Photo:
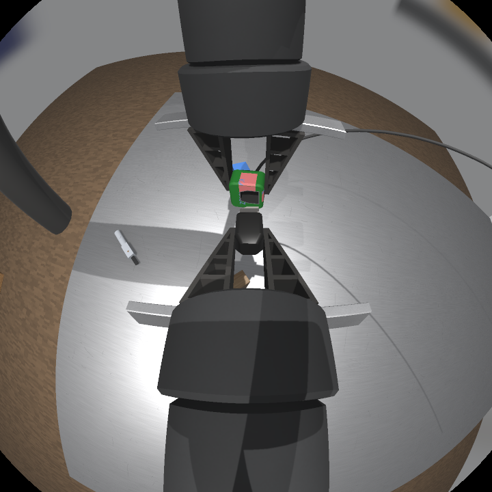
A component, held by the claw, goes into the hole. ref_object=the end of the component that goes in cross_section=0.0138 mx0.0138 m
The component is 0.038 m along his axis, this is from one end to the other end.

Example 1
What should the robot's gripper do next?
Tilt the component's back end 6° to the left and 20° further from the camera, pivoting on its tip. Move the component 0.002 m to the left and 0.002 m nearer to the camera. Then push it straight in.
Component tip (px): [249, 214]
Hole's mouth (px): [249, 197]
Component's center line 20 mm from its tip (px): [249, 230]
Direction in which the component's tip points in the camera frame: [0.01, -0.69, 0.72]
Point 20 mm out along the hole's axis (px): [245, 217]
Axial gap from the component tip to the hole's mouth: 0.015 m
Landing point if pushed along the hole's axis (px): [252, 199]
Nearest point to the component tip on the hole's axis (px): [246, 212]
